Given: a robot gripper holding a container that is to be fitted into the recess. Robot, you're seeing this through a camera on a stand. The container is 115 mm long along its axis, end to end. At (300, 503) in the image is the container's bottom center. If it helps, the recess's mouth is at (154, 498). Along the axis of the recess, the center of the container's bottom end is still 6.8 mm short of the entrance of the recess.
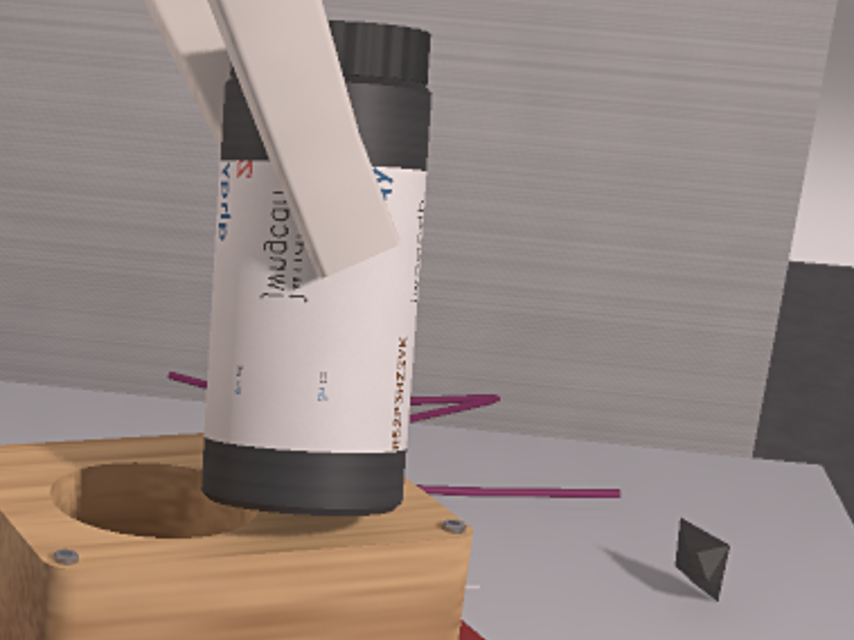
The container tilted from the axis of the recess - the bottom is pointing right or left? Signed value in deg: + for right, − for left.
2
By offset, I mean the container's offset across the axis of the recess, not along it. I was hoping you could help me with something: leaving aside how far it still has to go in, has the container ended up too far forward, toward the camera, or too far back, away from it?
forward
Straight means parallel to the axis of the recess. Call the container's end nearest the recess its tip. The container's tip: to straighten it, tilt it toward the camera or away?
Away, by 14°.
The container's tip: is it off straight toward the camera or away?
Toward, by 14°.
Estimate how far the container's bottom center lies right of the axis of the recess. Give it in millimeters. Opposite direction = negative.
36.8
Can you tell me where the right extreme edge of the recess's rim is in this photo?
(258, 508)
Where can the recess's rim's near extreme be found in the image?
(147, 537)
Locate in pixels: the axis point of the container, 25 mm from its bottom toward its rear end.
(307, 402)
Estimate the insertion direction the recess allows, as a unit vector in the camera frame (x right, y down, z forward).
[-0.07, 0.93, 0.37]
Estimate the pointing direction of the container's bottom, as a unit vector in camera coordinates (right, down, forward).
[-0.05, 0.99, 0.14]
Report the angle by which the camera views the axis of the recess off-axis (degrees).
69
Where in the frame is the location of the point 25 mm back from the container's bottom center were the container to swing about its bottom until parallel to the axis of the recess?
(310, 407)
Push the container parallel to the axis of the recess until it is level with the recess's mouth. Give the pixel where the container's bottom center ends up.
(298, 528)
